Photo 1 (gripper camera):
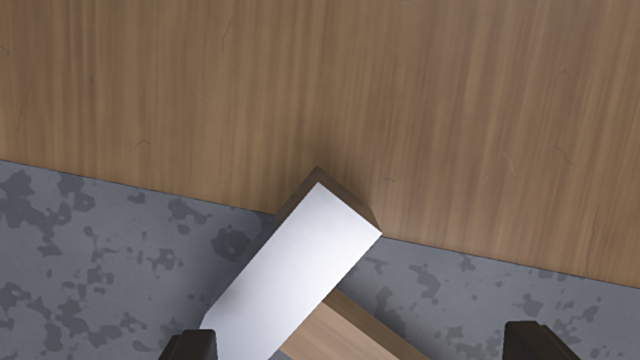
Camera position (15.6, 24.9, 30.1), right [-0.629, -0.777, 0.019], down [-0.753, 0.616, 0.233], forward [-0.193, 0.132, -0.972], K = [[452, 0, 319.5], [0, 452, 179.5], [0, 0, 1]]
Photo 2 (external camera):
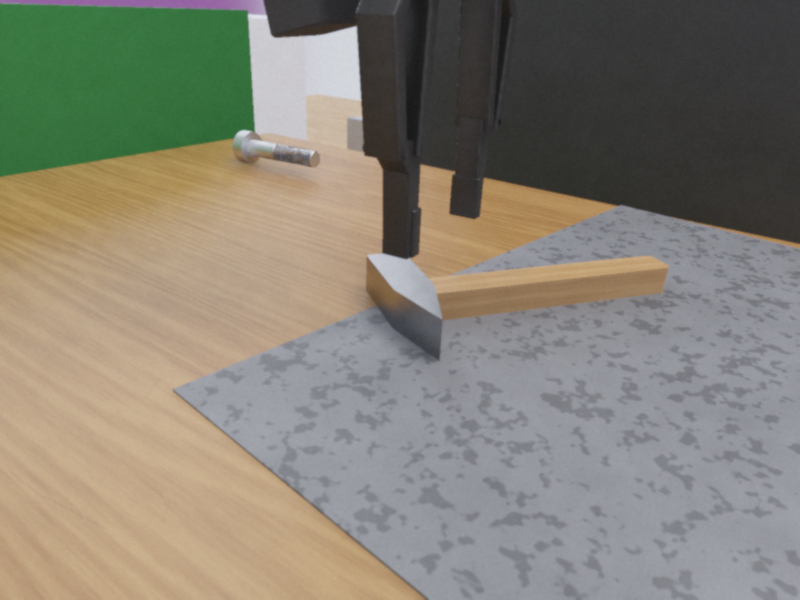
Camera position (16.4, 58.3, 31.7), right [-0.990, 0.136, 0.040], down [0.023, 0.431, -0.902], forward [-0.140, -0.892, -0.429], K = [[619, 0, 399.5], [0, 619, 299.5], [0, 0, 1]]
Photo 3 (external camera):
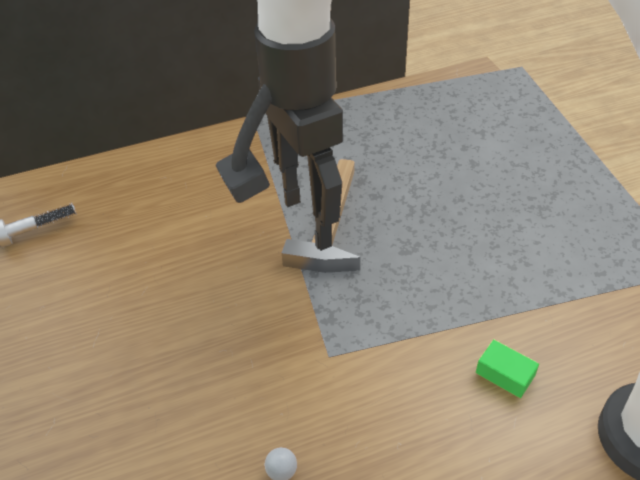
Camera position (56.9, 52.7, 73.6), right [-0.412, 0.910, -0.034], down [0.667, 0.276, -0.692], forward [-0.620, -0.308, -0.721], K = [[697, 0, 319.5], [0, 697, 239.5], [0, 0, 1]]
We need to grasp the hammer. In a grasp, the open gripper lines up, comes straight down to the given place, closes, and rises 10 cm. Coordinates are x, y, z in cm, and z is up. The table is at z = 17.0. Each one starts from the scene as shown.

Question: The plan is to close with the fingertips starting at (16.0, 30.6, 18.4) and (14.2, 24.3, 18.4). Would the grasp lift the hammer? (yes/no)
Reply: no

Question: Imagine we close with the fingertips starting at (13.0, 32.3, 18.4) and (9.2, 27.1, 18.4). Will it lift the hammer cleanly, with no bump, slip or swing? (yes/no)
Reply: yes

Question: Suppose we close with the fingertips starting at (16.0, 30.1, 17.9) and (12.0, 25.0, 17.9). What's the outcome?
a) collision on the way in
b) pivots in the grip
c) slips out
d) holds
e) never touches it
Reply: c

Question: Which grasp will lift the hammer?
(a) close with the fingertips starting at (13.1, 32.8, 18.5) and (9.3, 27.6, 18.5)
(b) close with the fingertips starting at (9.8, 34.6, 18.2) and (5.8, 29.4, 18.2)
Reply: (a)

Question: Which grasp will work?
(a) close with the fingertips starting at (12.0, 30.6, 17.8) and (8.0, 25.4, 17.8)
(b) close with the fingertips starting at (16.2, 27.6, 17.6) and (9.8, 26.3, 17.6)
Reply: (b)

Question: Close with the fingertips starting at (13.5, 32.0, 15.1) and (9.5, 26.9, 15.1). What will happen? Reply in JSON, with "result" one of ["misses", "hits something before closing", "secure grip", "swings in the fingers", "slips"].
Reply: {"result": "hits something before closing"}

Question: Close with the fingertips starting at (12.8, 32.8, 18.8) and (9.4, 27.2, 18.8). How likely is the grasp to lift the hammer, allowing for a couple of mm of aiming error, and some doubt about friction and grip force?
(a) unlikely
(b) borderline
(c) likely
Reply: c
